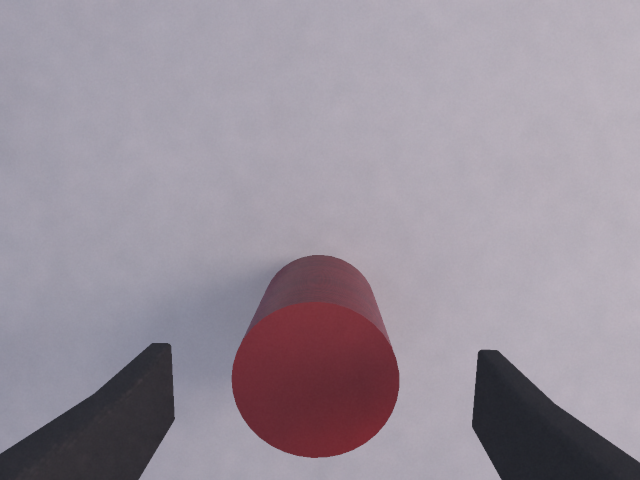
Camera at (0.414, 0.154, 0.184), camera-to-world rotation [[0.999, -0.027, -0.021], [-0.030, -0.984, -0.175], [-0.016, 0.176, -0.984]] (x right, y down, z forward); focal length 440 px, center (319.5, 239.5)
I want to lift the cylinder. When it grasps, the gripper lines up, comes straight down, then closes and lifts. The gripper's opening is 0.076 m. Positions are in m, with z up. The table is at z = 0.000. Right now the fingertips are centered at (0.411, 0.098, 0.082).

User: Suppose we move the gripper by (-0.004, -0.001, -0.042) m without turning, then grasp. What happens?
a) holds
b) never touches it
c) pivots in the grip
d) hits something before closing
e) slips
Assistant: a

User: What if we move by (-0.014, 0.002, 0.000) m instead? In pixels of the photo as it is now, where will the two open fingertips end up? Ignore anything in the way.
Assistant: (118, 377) and (419, 383)

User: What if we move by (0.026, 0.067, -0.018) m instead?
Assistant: (271, 112) and (559, 116)

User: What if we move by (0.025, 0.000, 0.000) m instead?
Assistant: (273, 381) and (577, 387)

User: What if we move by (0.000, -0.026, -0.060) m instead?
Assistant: (230, 369) and (422, 373)

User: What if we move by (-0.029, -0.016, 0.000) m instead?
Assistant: (67, 442) and (359, 449)

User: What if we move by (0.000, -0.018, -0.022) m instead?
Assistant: (203, 401) and (449, 407)
